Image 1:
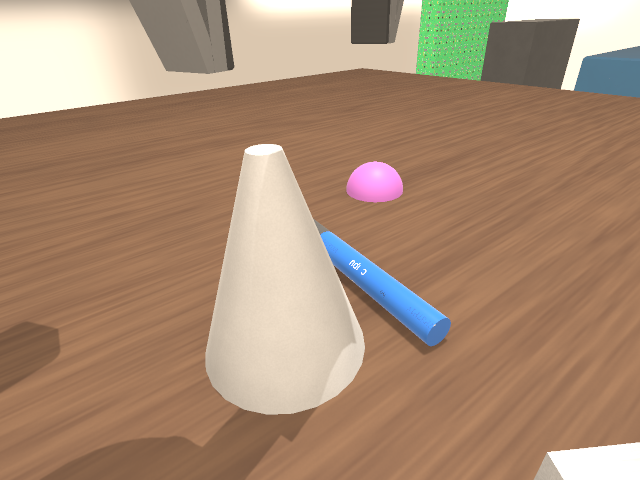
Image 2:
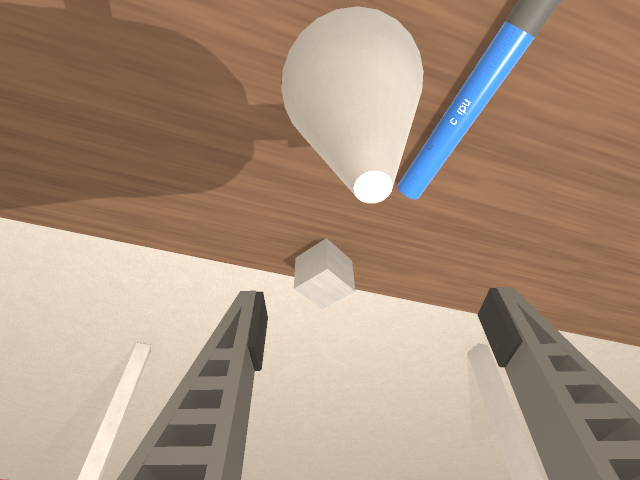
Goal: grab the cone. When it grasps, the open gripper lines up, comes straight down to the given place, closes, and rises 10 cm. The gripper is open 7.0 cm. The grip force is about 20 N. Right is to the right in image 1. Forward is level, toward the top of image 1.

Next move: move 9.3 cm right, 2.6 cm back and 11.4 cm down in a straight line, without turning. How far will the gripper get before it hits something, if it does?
About 12.6 cm
